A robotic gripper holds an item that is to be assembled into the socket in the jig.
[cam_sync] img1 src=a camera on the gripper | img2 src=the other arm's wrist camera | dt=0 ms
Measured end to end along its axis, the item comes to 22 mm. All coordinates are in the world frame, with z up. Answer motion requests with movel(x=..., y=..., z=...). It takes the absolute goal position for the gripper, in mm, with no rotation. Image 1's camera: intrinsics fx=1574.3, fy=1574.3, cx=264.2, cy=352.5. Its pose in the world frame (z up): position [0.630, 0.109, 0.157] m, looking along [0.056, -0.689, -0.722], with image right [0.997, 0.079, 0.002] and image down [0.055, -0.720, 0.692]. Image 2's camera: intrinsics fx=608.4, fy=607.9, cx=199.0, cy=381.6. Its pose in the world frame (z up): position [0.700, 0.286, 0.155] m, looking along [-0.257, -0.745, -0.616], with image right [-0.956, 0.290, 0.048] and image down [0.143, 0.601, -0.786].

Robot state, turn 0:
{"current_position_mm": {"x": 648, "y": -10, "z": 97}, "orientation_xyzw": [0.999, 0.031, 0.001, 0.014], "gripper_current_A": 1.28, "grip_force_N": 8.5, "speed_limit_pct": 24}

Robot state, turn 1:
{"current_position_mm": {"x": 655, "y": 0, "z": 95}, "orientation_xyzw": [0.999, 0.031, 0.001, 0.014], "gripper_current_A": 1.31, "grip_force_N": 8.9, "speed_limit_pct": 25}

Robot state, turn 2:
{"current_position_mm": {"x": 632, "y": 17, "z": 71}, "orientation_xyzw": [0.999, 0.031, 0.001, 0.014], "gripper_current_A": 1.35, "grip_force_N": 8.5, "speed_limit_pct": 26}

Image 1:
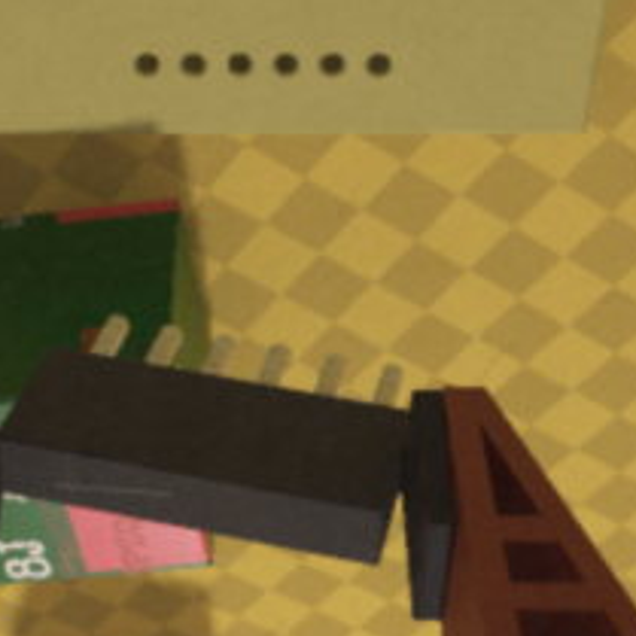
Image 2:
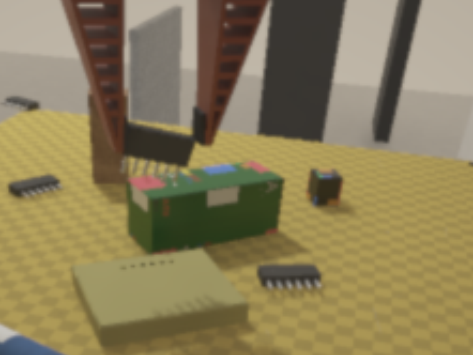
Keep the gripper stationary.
movel(x=632, y=17, z=71)

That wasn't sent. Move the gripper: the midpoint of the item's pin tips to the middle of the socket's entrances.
movel(x=633, y=18, z=27)

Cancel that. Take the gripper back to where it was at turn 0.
movel(x=648, y=-10, z=97)
